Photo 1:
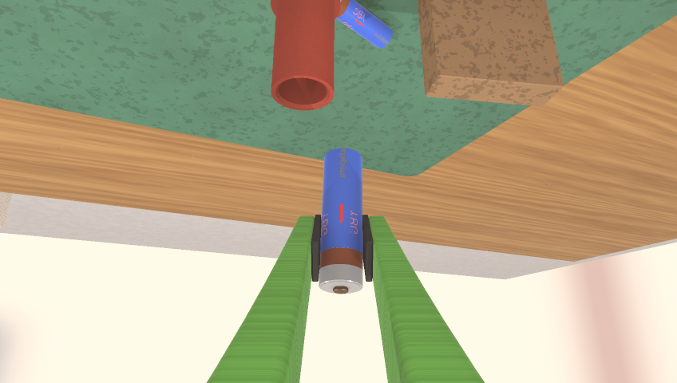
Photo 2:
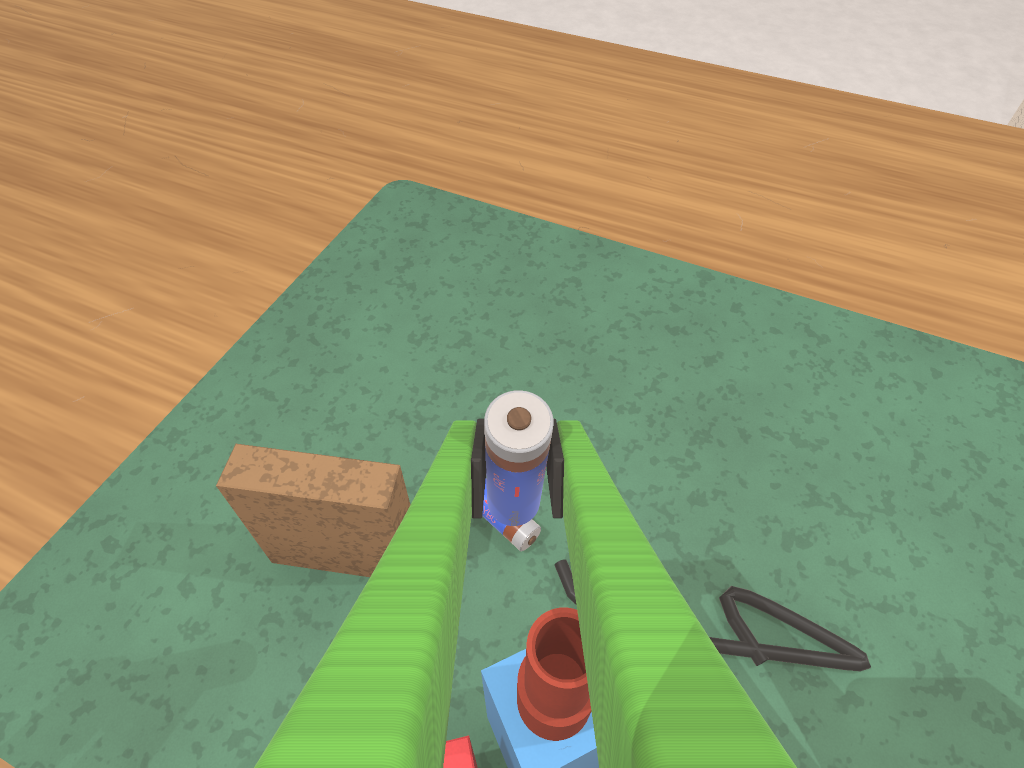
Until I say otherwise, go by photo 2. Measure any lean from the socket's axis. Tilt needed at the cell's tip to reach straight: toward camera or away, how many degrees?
Toward, 8°
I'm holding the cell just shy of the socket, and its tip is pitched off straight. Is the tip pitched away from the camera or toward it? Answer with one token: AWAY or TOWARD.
AWAY
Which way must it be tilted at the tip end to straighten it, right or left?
right
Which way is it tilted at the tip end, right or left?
left
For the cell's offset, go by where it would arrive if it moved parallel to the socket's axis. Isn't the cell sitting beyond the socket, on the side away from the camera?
Yes
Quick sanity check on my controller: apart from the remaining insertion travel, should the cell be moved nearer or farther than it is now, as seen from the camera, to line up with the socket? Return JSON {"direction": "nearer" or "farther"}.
{"direction": "nearer"}
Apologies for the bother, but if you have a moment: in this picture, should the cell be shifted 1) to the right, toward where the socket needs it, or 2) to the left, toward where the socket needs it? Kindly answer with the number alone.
1
